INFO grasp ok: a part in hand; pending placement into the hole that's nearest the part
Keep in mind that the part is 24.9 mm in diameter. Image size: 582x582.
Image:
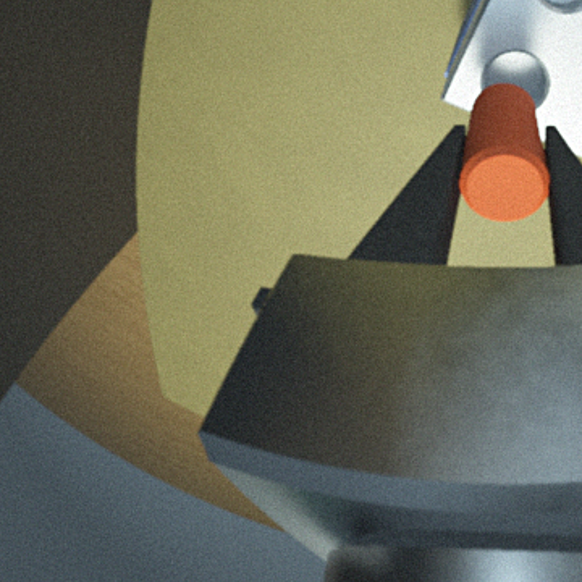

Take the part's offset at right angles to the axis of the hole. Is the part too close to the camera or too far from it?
Too far
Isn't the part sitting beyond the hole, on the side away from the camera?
Yes
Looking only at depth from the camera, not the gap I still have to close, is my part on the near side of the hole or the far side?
It's on the far side.
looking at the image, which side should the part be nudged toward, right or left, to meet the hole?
right
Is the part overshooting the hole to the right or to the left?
left
